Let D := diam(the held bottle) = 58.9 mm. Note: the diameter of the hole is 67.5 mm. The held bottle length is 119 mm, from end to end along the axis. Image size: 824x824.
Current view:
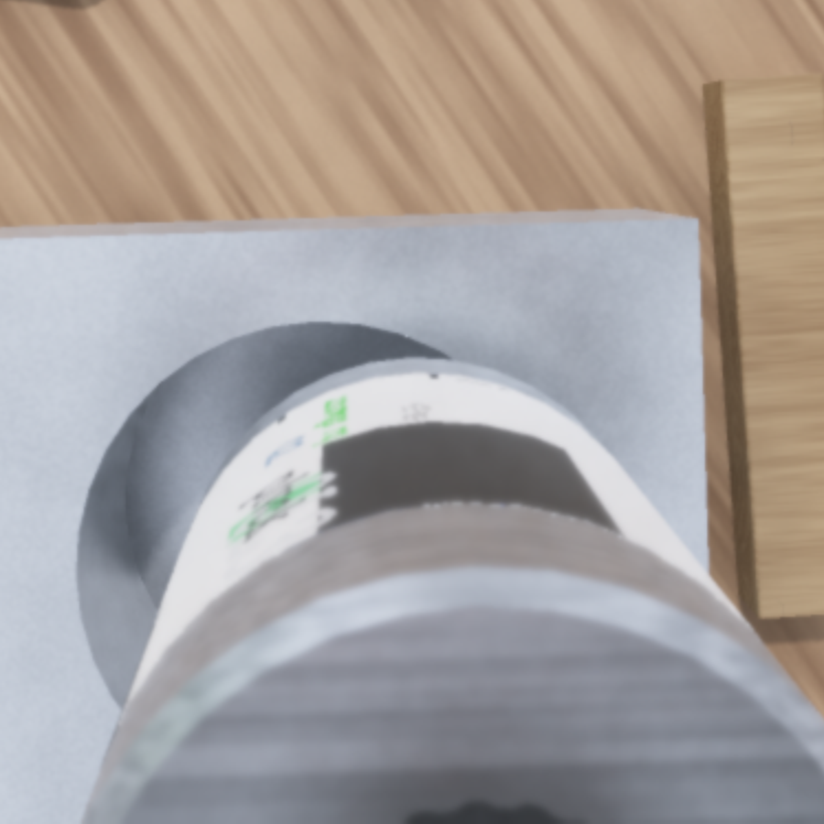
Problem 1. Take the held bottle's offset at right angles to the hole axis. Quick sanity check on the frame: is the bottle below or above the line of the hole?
Above
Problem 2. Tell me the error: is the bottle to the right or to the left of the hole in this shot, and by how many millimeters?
To the right, 12.4 millimeters
